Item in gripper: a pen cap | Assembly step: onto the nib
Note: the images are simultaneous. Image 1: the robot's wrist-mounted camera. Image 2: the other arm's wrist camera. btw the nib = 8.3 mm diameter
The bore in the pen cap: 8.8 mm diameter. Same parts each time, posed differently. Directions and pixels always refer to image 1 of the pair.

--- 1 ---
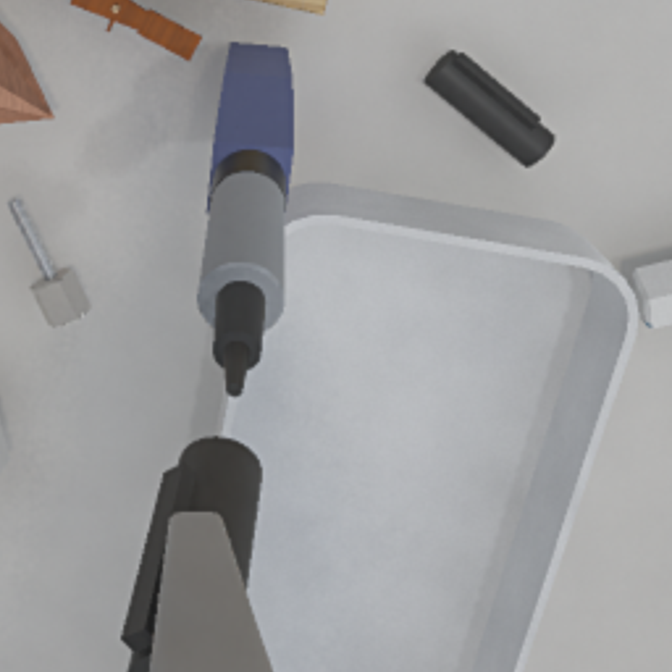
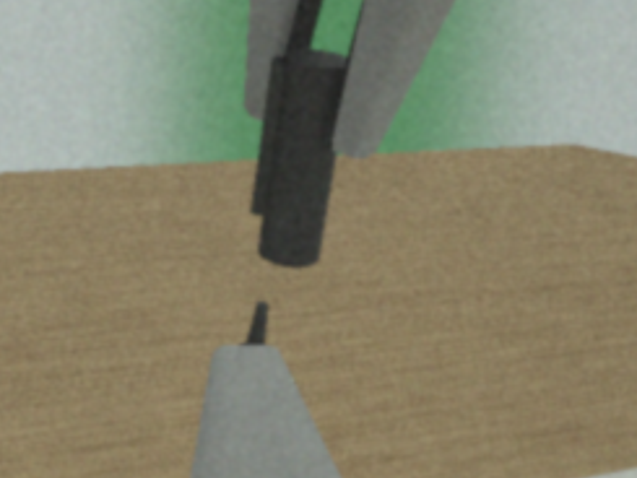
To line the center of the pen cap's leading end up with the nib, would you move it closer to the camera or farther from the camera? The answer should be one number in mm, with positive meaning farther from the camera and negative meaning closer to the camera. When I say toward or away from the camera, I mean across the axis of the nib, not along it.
-4.9
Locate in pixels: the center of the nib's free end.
[234, 390]

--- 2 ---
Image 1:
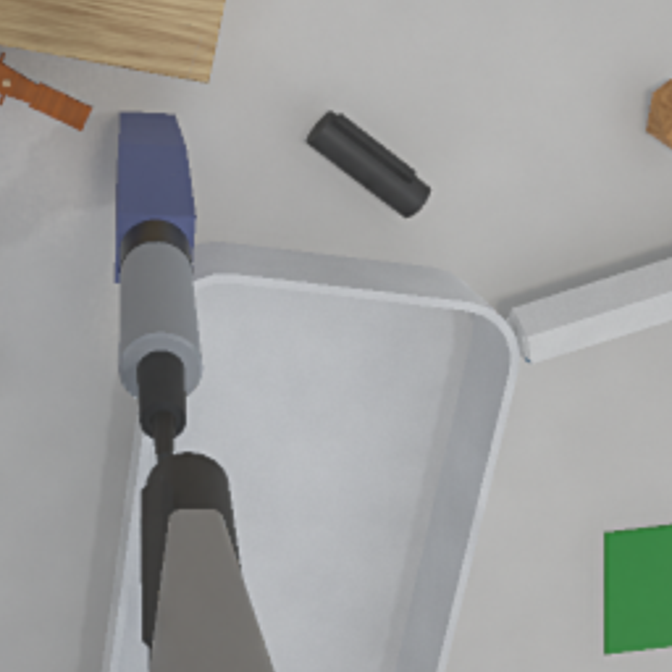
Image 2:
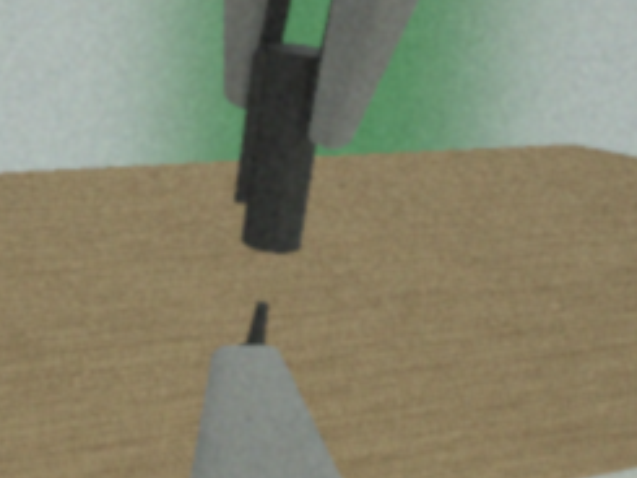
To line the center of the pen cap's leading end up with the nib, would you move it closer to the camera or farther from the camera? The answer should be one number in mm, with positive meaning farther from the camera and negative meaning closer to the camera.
2.9
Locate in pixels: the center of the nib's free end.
[164, 459]

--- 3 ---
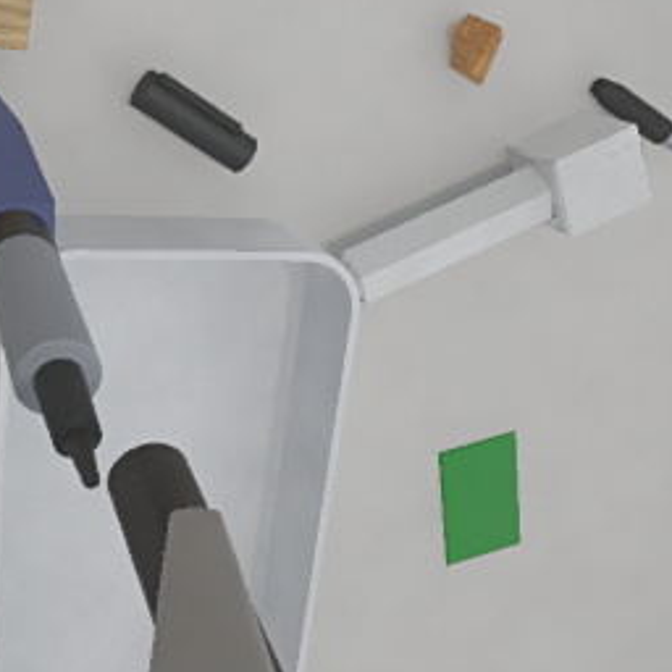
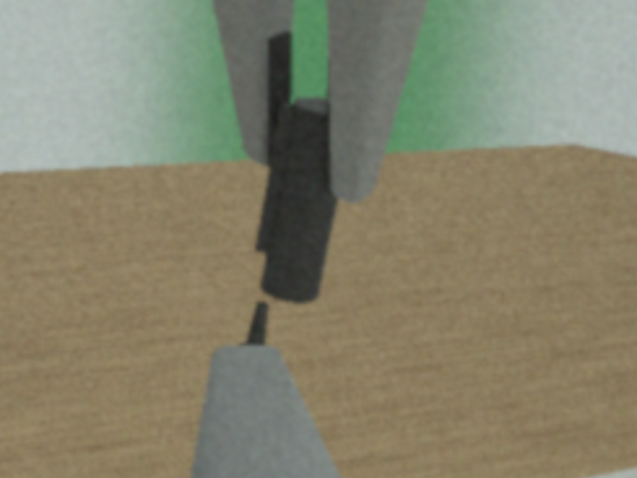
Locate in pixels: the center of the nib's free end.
[91, 482]

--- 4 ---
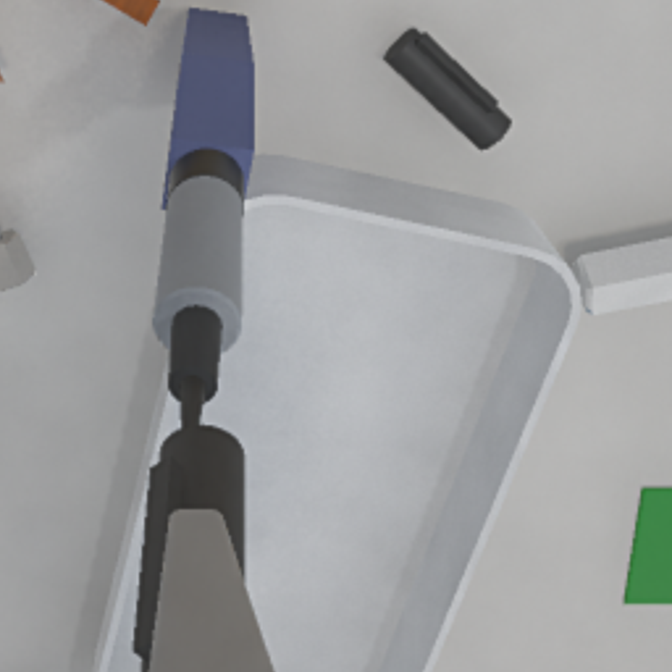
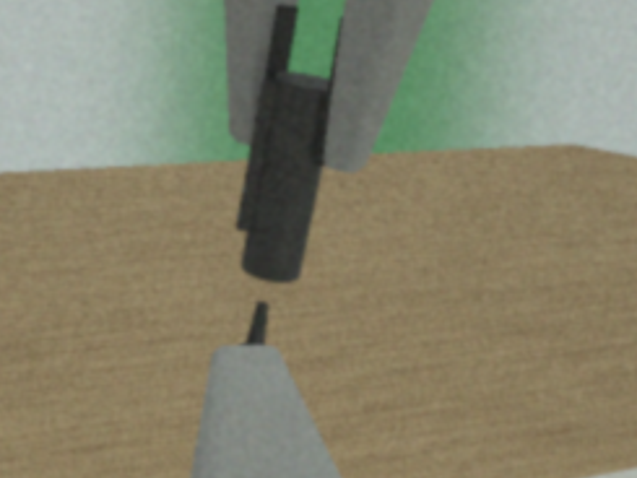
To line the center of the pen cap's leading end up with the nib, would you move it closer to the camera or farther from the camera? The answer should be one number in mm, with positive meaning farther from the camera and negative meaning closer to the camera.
1.2
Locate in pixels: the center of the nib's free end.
[189, 431]
